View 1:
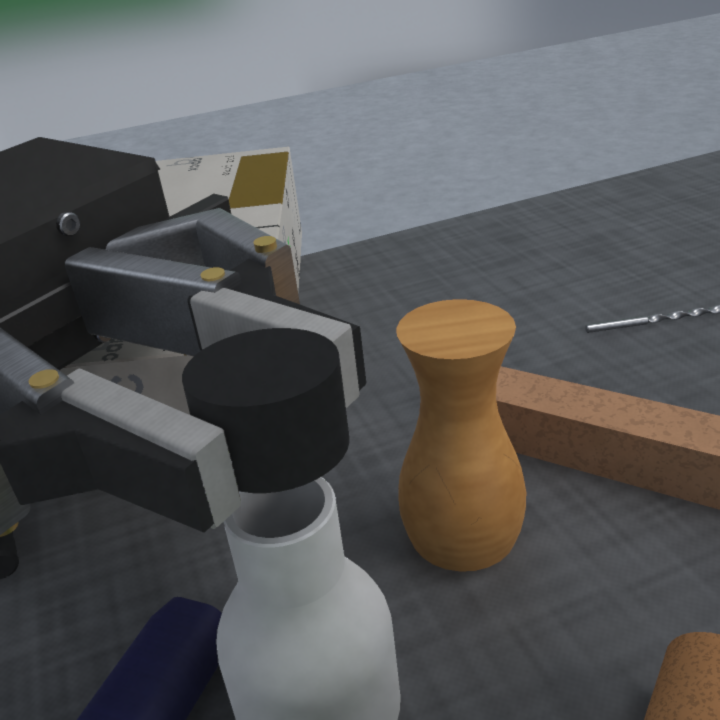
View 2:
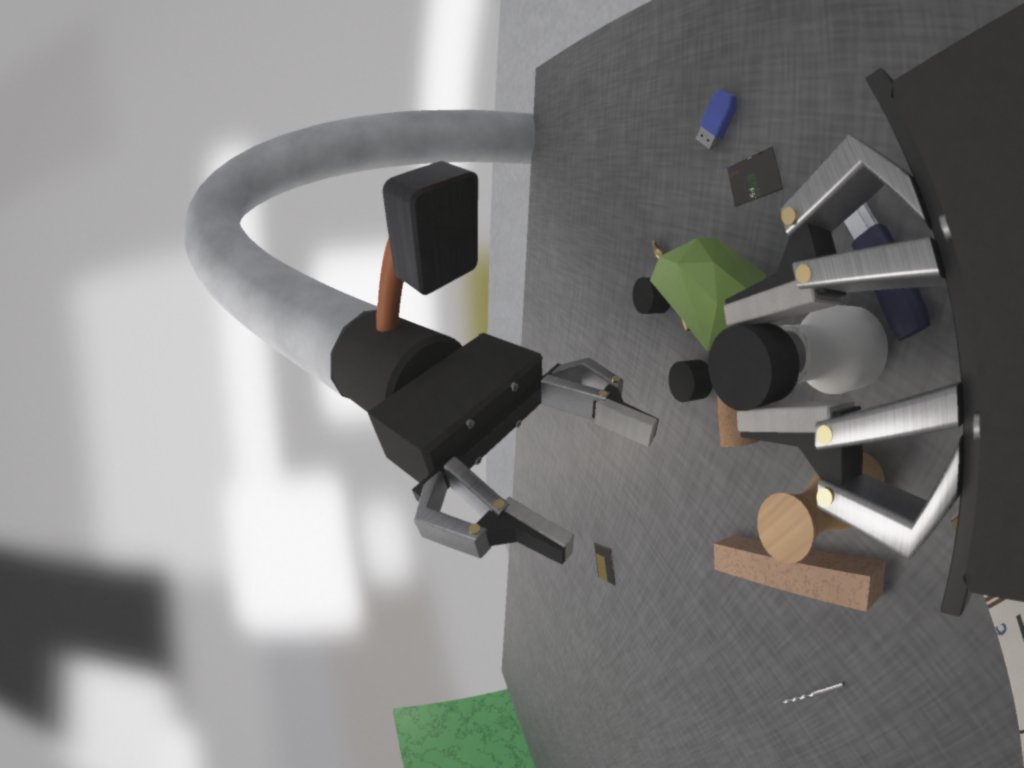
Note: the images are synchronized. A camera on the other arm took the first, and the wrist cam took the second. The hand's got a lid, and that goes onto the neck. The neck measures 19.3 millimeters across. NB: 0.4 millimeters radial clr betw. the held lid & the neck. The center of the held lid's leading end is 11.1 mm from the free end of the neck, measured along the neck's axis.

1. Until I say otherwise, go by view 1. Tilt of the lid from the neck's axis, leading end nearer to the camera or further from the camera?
nearer
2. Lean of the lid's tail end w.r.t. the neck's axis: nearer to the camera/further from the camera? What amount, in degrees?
3° further
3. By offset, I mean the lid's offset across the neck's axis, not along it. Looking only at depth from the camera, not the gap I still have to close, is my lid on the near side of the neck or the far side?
It's on the far side.
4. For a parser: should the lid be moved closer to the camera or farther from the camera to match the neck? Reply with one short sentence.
It should be moved closer to the camera.
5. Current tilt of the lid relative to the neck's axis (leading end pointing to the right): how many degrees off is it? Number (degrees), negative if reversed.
-1
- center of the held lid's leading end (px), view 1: [276, 447]
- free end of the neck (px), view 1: [278, 504]
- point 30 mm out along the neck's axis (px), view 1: [248, 354]
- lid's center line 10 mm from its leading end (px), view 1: [266, 395]
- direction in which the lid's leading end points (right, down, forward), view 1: [0.09, 0.87, 0.48]
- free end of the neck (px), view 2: [787, 354]
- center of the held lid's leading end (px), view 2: [768, 362]
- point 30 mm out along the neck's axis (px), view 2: [728, 361]
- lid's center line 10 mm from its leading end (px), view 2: [749, 366]
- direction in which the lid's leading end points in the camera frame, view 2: [0.94, -0.14, 0.30]
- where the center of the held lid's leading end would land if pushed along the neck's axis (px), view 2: [787, 360]
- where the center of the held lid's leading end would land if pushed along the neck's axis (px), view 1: [286, 497]
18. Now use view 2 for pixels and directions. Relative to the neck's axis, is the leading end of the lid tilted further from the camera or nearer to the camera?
further
